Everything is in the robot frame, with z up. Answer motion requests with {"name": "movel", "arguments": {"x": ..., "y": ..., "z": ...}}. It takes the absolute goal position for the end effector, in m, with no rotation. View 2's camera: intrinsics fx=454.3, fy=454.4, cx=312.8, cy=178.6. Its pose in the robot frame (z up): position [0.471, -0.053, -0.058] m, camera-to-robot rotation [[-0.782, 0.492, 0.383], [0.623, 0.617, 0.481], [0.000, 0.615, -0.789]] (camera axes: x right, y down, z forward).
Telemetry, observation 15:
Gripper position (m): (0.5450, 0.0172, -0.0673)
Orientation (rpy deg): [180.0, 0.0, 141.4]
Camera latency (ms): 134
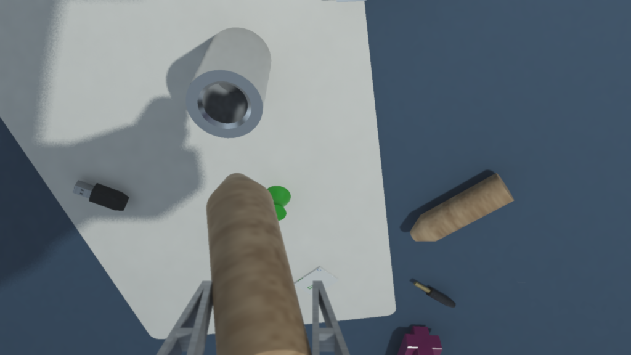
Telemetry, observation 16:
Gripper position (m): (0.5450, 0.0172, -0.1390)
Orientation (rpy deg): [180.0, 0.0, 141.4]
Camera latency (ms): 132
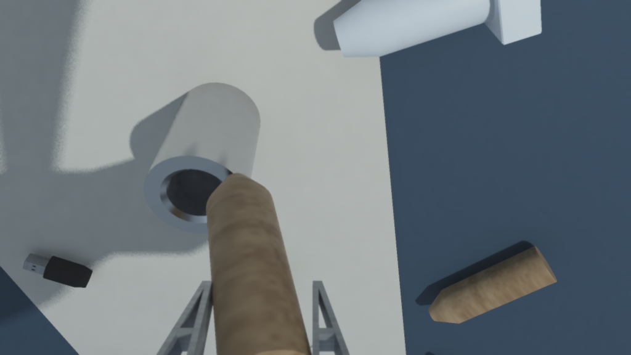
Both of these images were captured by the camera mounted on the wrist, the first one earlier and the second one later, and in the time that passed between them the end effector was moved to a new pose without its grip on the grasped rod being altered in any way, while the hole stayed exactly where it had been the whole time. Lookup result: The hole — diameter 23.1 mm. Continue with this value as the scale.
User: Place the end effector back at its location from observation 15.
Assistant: {"name": "movel", "arguments": {"x": 0.5450, "y": 0.0172, "z": -0.0673}}
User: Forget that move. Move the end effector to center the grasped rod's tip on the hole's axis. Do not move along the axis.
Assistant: {"name": "movel", "arguments": {"x": 0.5638, "y": 0.0138, "z": -0.1390}}
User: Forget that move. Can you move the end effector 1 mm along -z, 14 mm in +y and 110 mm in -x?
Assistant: {"name": "movel", "arguments": {"x": 0.4350, "y": 0.0312, "z": -0.1400}}
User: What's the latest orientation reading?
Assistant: [180.0, 0.0, 141.4]
